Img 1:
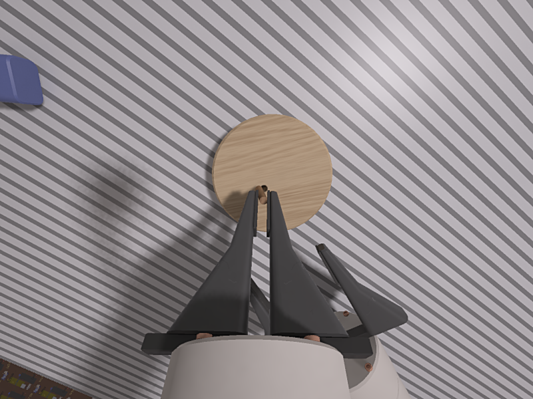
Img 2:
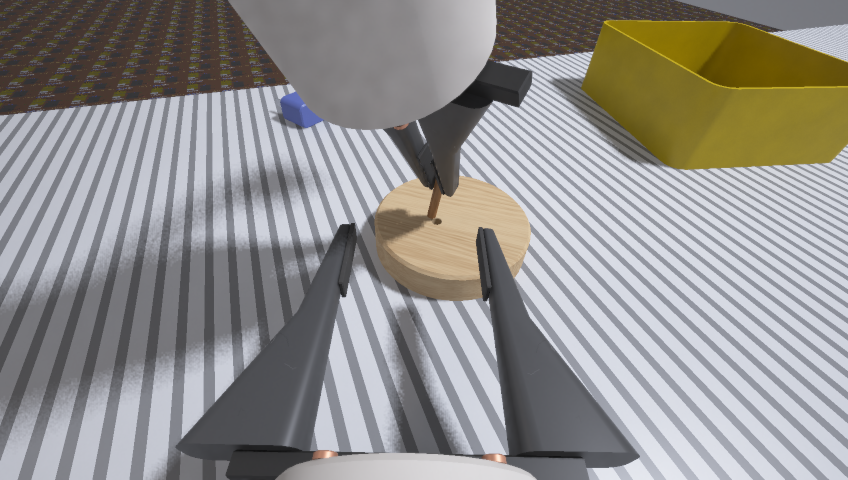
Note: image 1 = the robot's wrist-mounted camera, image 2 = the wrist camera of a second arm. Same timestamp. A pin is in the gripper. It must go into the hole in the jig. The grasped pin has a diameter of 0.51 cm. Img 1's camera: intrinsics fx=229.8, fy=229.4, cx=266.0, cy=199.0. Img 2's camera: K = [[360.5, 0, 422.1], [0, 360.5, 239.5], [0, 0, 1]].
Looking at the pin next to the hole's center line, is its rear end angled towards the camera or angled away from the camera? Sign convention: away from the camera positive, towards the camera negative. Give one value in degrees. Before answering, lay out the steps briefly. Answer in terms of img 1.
Tip at [258, 188]
30 mm back along its center line: [263, 200]
If it were straight, that would be at [257, 201]
The difference has a component of 1.6 px towards the camera
At about 1.55 px/mm, that's 1.6 / 1.55 = 1.0 mm
Its rear end leans asin(1.0 / 30) = 2° that way, so its tip points away from the camera
=> -2

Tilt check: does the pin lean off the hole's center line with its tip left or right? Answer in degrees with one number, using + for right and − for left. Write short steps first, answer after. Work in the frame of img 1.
Tip at [258, 188]
30 mm back along its center line: [263, 200]
If it were straight, that would be at [257, 201]
The difference has a component of 6.1 px right
At about 1.64 px/mm, that's 6.1 / 1.64 = 3.7 mm
Its rear end leans asin(3.7 / 30) = 7° that way, so its tip points left
=> -7
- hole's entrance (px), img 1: [263, 188]
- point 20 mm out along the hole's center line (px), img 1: [263, 196]
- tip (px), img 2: [431, 215]
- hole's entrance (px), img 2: [436, 221]
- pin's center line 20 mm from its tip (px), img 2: [438, 188]
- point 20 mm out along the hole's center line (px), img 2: [439, 192]
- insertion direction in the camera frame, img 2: [-0.04, 0.71, 0.70]
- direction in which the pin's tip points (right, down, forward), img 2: [-0.16, 0.67, 0.72]
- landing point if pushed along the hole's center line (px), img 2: [431, 218]
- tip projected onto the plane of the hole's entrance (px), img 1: [258, 188]

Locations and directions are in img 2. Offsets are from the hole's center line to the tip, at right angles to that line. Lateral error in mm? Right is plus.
-3.2 mm
